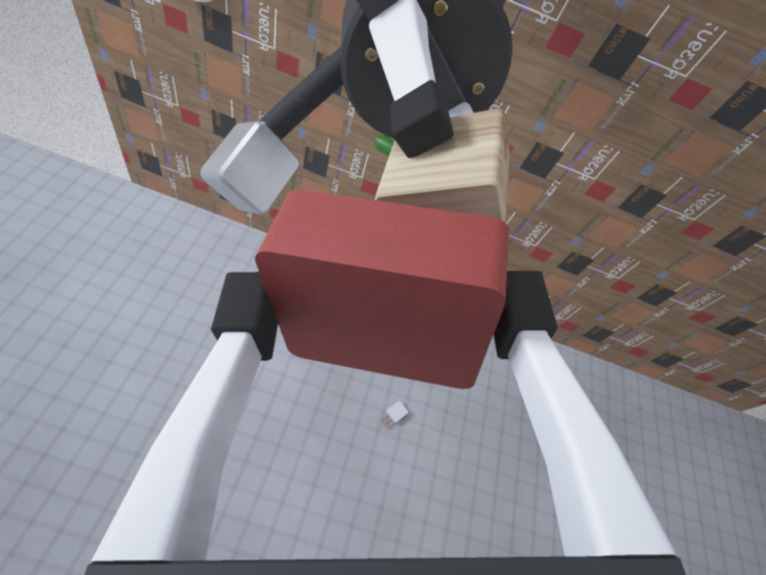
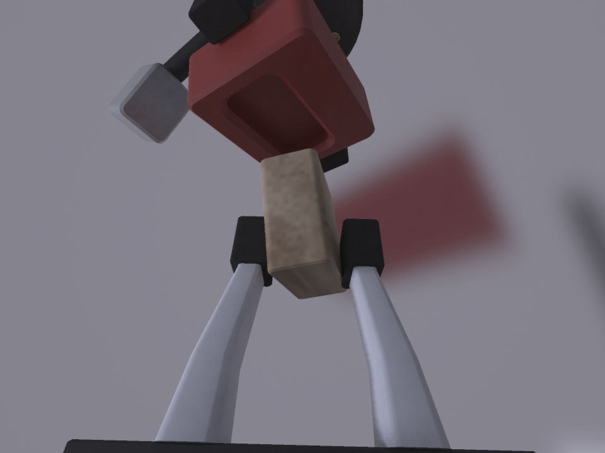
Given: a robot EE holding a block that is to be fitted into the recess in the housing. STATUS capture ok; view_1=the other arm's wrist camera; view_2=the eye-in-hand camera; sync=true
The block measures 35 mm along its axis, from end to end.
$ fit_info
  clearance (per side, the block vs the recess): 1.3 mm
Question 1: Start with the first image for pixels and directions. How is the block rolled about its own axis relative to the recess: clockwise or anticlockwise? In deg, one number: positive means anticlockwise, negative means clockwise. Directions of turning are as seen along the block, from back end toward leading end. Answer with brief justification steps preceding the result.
Across its leading end, its midline runs from (383, 219) to (499, 208)
Matched to the recess, that would run from (380, 205) to (498, 222)
So it's rolled about 18° clockwise
Answer: -18
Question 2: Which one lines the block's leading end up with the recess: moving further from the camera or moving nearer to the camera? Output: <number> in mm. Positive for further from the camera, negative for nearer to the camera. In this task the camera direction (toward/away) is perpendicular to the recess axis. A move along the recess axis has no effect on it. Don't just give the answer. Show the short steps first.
The first image: leading end at (438, 214), recess at (394, 257)
The second image: leading end at (300, 182), recess at (282, 126)
Let g be the gap along the axis, d the offset away from the first image's camera, and s the offset to the right in the first image
s ≈ 8.6 mm
In the first image it looks 14.5 mm out along the axis: 0.76 g - 0.65 d + 0.03 s = 14.5
In the second image it looks 3.8 mm across the axis (right is positive): 0.81 d + 0.59 s = 3.8
Solving: g = 17.4 mm, d = -1.6 mm
Answer: 1.6
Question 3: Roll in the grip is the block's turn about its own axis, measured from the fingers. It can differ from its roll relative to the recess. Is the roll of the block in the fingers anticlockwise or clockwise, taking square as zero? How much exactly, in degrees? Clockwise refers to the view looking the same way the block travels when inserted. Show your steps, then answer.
Across its leading end, its midline runs from (383, 219) to (499, 208)
Square in the fingers, that would run from (388, 228) to (496, 197)
So it's rolled about 13° anticlockwise
Answer: anticlockwise, 13°
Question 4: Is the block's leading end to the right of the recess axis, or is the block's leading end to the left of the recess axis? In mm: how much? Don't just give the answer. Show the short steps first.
Leading end at (438, 214), recess at (394, 257)
Gap along the axis ≈ 17.4 mm
Pushed straight in, it lands at (429, 261)
Its miss has a component of 34.3 px to the right
Scale that way ≈ 3.98 px/mm
Offset = 34.3 / 3.98 = 8.6 mm
Answer: right, 8.6 mm
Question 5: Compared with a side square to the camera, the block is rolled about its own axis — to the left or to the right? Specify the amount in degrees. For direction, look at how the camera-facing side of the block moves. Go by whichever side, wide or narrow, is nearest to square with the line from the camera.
left, 21°
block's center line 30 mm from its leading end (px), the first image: (451, 149)
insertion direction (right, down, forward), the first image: [-0.21, 0.78, -0.59]
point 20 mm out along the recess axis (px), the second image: (287, 176)
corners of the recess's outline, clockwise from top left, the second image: (221, 107), (274, 75), (333, 142), (288, 163)
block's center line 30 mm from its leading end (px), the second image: (310, 267)
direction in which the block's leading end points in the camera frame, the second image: [-0.11, -0.90, 0.43]
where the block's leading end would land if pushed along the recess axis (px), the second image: (294, 141)
